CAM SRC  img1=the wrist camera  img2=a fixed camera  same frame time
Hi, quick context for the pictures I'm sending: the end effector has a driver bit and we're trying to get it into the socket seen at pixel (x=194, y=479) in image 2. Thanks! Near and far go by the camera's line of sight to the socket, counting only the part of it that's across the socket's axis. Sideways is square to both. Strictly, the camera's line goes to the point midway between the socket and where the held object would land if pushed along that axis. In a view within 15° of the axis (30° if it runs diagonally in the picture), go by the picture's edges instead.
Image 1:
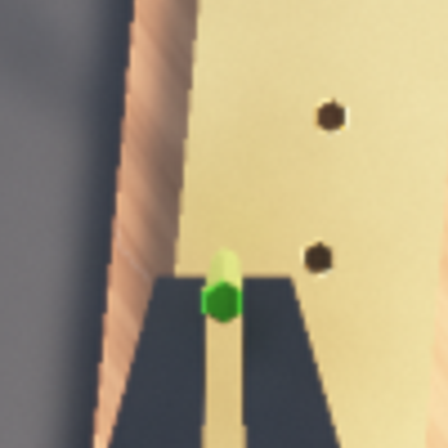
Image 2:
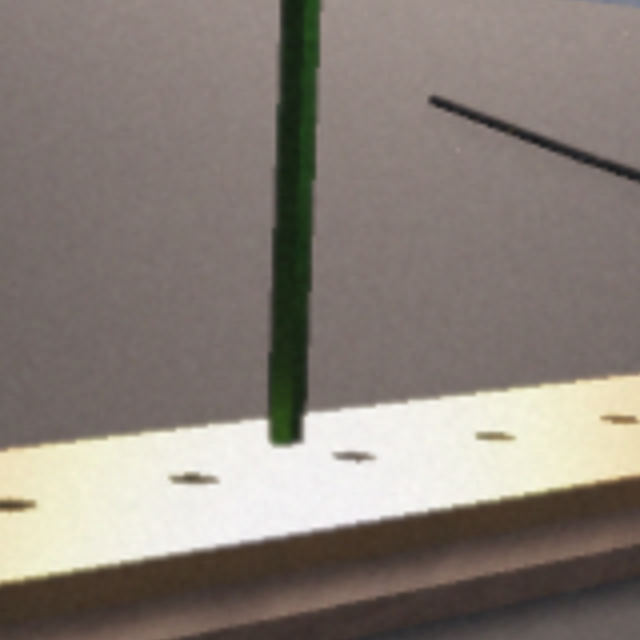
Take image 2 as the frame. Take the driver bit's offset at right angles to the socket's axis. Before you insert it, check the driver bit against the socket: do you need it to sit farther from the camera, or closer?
Farther
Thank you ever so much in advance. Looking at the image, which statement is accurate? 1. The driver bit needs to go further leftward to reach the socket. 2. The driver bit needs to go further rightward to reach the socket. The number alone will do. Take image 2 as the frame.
1
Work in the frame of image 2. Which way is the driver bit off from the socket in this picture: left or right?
right
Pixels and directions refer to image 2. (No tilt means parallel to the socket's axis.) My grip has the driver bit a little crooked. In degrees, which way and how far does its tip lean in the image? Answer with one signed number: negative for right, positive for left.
-4°
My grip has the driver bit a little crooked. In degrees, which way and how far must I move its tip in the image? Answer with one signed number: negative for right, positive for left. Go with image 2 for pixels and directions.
4°
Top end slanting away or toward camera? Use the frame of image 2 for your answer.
toward
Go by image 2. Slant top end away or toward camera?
away
